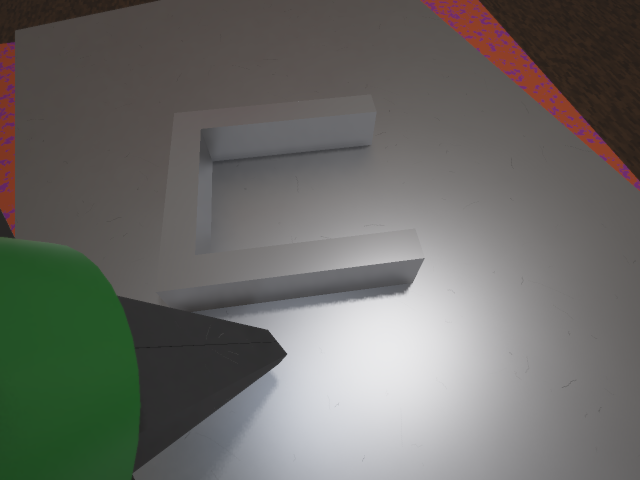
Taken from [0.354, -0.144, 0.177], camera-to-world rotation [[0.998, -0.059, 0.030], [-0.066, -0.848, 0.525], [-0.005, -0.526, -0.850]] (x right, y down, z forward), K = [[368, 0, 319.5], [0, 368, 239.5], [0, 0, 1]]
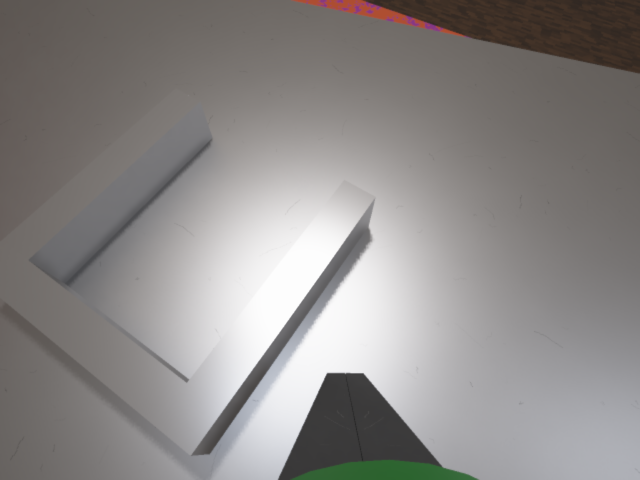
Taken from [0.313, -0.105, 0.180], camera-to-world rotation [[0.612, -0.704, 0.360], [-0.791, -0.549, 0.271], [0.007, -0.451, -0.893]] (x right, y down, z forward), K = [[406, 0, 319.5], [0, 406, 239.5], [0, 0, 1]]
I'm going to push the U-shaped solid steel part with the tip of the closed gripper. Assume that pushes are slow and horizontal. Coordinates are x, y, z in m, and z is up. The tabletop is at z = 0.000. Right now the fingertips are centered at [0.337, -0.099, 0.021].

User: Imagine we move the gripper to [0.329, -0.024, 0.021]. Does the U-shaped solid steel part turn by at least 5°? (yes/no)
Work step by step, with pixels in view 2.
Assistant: The push goes from [344, 378] to [187, 279].
In view 2, it goes mostly left.
The center of mass is at [169, 269]. Projected to the push's height, it's at [163, 262].
The push's line passes through the center of mass.
Pushing left, through the center of mass, slides it with almost no turn.
Answer: no
